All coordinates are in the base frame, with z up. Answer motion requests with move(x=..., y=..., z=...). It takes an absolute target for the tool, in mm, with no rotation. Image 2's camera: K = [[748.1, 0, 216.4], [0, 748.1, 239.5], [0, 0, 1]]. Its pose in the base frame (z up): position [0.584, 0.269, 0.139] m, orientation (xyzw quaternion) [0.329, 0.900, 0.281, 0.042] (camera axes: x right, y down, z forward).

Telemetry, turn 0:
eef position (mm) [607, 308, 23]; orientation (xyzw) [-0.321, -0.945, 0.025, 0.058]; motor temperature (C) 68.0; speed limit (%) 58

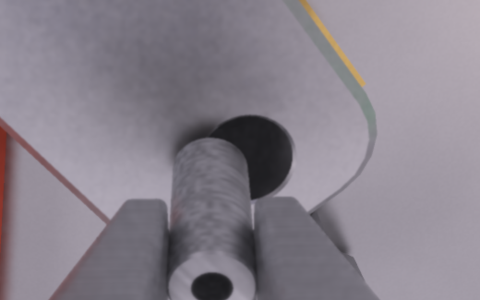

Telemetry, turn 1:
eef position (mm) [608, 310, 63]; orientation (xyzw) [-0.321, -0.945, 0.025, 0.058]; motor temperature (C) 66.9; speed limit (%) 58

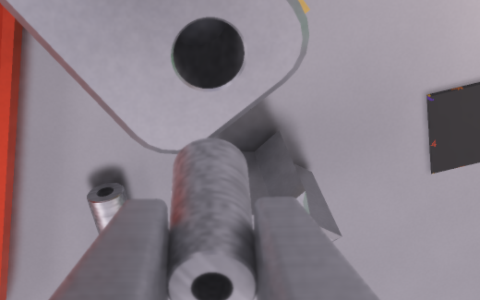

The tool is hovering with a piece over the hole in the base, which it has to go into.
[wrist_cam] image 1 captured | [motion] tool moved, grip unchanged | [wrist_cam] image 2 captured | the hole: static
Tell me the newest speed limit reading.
58%

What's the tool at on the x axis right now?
608
